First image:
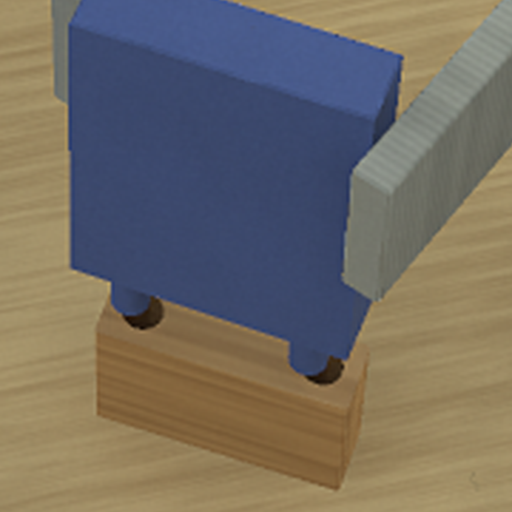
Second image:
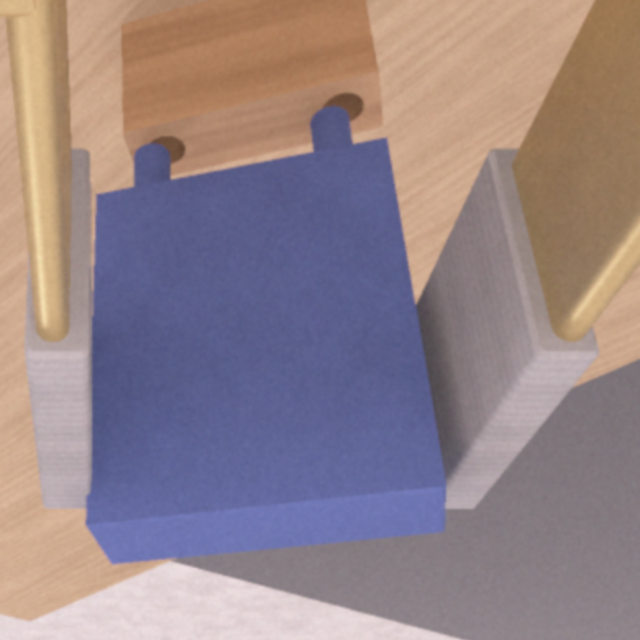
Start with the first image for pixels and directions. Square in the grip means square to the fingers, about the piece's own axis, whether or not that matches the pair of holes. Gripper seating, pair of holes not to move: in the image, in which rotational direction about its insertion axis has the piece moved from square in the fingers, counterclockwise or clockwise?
Counterclockwise
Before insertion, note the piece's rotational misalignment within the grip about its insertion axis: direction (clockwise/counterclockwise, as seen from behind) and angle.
Counterclockwise, 16.1°
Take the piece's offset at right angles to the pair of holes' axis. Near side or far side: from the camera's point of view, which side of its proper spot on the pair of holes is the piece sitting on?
Far side
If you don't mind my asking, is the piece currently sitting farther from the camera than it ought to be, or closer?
farther
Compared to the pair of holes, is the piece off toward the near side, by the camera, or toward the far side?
Toward the far side, 0.7 mm.
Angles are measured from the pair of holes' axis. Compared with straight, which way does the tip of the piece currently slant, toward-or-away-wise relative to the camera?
Toward the camera
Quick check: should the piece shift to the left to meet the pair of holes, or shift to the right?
It should shift to the right.
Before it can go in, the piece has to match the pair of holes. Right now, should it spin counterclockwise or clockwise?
counterclockwise
